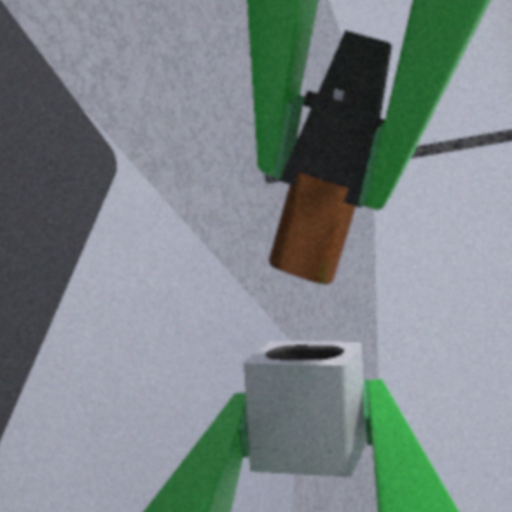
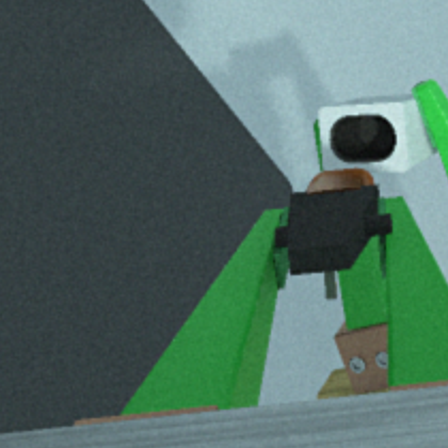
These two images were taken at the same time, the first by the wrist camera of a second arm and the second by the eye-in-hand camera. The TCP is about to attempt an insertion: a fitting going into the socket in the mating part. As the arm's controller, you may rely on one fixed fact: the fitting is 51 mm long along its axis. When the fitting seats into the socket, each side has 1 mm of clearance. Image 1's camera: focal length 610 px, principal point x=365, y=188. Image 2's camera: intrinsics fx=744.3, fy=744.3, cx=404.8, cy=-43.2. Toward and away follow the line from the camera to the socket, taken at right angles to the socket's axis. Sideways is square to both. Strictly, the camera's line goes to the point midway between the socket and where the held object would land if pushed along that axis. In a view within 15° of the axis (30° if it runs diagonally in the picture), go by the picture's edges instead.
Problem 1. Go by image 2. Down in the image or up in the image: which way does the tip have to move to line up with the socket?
Up

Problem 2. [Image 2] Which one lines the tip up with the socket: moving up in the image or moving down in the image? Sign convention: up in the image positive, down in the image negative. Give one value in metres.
+0.008

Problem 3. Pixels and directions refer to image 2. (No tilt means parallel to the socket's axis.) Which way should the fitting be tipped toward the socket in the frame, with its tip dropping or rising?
dropping

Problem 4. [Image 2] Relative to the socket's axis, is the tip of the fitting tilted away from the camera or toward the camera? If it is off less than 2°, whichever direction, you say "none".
Away

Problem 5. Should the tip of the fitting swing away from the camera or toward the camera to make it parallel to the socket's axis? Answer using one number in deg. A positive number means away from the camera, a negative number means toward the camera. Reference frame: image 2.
-19
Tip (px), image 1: x=300, y=272
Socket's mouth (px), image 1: x=304, y=352
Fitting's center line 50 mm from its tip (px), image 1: x=367, y=40
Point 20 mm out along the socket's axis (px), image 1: x=299, y=264
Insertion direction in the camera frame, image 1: [0.05, 1.00, 0.03]
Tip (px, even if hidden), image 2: x=342, y=187
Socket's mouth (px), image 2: x=362, y=138
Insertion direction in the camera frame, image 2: [0.33, 0.07, 0.94]
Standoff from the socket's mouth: 0.020 m
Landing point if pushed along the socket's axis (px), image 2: x=375, y=170
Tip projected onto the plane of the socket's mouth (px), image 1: x=305, y=363

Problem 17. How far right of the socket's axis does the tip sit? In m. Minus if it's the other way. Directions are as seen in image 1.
0.000
